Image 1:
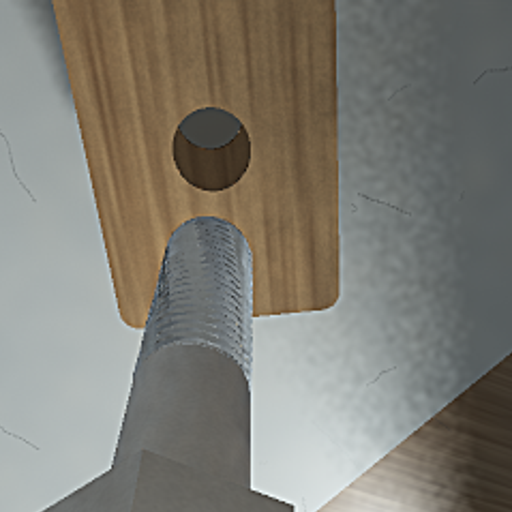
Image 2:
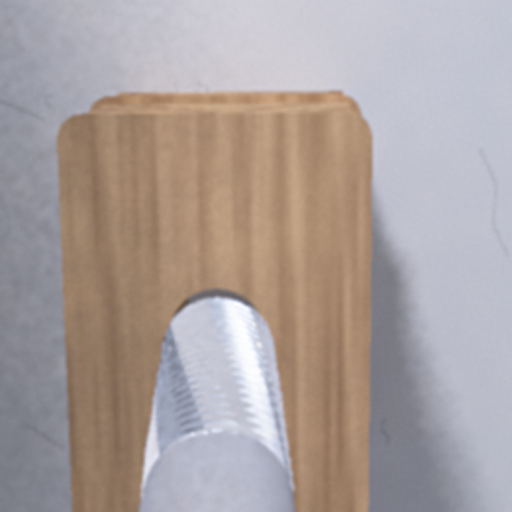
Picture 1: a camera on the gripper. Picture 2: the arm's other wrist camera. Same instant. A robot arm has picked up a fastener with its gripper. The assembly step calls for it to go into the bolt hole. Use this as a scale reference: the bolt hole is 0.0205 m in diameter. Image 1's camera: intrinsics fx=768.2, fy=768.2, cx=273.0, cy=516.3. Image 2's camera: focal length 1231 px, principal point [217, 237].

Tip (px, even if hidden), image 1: [208, 258]
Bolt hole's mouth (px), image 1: [211, 150]
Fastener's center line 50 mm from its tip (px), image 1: [195, 364]
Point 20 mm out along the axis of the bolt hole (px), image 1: [213, 174]
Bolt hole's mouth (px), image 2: [217, 334]
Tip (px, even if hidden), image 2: [217, 349]
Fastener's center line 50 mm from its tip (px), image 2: [217, 465]
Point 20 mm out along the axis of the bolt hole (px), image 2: [211, 363]
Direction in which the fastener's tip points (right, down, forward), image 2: [0.00, -0.23, 0.97]
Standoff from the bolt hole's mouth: 44.9 mm
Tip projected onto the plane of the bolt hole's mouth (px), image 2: [230, 286]
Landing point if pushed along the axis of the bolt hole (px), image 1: [205, 193]

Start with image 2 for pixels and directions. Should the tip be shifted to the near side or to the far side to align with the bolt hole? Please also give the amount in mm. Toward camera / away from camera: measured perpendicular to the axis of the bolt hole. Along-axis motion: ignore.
Far side, 11.0 mm

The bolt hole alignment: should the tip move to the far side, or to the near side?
Far side

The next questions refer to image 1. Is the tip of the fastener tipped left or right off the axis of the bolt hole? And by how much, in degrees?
Right, 3.5 degrees

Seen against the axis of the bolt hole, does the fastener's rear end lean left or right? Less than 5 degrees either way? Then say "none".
none
